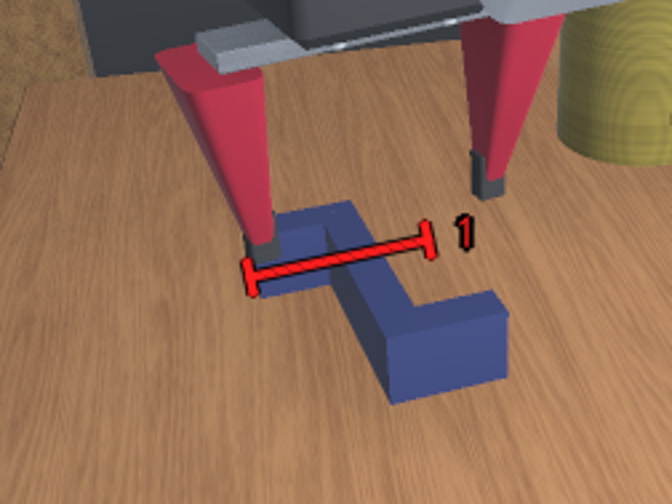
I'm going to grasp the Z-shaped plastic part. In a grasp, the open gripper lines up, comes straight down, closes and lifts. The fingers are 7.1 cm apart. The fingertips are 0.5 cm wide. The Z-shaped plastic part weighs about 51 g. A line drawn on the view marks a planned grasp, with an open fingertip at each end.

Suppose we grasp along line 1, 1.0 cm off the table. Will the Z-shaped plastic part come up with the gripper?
Yes.
